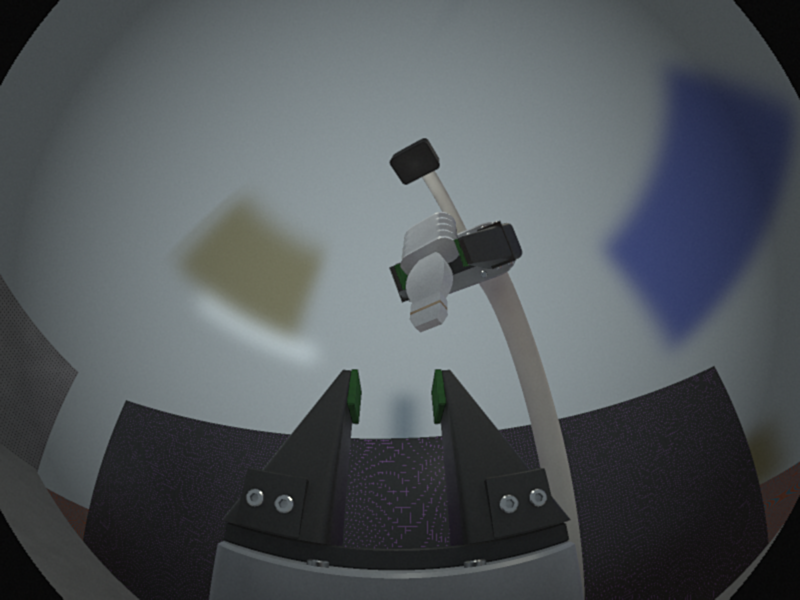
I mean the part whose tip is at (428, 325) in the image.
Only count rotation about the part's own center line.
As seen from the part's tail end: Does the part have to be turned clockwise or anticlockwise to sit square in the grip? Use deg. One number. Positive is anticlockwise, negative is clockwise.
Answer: 5
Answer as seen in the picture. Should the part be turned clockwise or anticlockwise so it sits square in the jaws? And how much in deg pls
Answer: clockwise, 5°
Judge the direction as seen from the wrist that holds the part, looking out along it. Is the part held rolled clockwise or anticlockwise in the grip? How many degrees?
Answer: clockwise, 5°
